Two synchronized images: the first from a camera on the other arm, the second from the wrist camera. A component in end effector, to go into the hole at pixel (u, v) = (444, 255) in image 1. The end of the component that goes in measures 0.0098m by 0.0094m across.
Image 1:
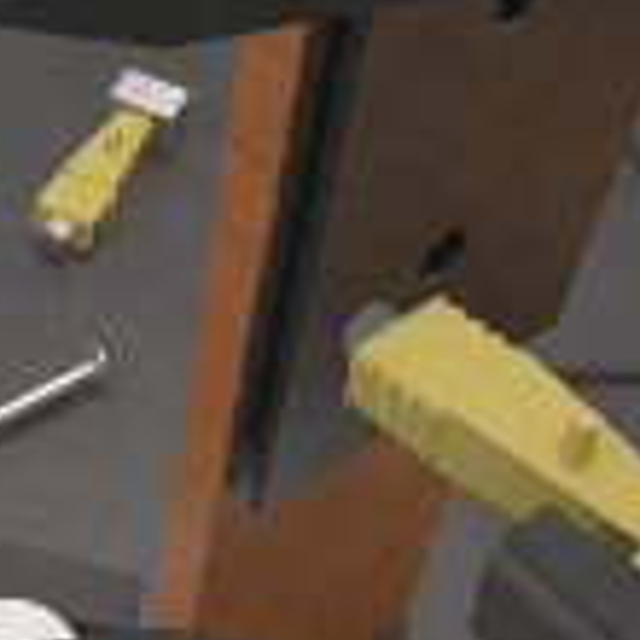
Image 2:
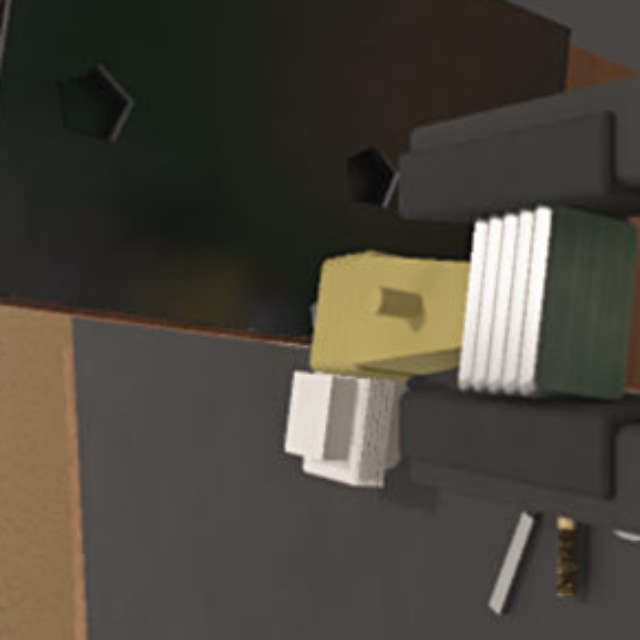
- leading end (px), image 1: (363, 326)
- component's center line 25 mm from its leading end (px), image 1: (492, 419)
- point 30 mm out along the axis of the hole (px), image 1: (583, 372)
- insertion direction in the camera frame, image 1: [-0.59, -0.63, 0.51]
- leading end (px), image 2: (332, 320)
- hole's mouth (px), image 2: (372, 177)
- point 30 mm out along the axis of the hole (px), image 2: (471, 158)
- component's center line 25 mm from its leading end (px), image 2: (399, 315)
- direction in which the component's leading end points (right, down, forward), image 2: [-0.50, 0.04, 0.86]
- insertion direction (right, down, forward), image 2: [-0.60, 0.00, 0.80]
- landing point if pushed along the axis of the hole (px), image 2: (306, 319)
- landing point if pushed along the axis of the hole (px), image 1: (323, 290)
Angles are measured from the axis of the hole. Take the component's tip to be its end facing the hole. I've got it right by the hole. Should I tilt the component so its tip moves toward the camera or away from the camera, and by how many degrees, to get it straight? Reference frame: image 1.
Tip toward the camera, 5°
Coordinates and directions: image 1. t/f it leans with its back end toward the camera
true
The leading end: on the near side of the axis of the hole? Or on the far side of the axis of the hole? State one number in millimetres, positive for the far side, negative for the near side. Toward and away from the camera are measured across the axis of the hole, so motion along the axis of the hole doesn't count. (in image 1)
-26.0
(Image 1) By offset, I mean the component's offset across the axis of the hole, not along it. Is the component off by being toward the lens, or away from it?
Toward the lens, 26.0 mm.
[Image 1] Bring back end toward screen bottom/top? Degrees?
Toward screen bottom, 6°
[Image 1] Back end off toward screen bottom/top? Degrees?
Toward screen top, 6°
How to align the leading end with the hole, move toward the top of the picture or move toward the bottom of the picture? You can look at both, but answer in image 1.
up
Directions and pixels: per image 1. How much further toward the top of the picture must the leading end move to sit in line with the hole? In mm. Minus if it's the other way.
16.4
